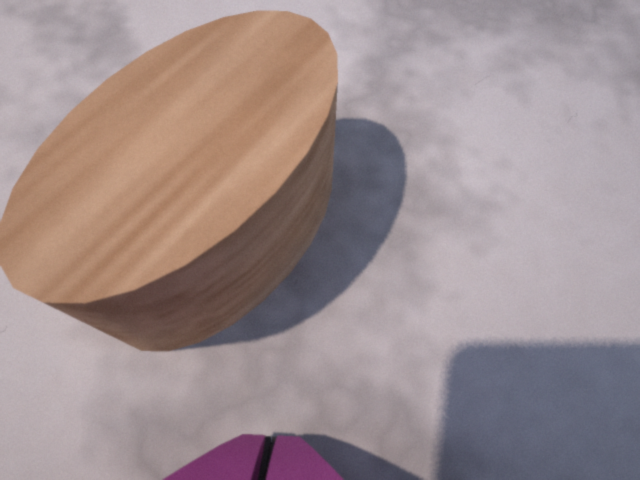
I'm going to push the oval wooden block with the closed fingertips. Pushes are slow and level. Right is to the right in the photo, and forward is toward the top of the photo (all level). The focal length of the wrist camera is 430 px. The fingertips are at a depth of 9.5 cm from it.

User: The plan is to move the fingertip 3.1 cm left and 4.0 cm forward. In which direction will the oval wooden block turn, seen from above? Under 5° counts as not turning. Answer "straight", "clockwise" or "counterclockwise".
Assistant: clockwise

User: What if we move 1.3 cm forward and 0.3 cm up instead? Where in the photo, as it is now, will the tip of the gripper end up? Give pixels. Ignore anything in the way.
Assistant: [273, 385]

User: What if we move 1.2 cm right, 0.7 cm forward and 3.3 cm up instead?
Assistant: [331, 402]

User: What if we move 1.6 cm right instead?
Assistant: [346, 448]
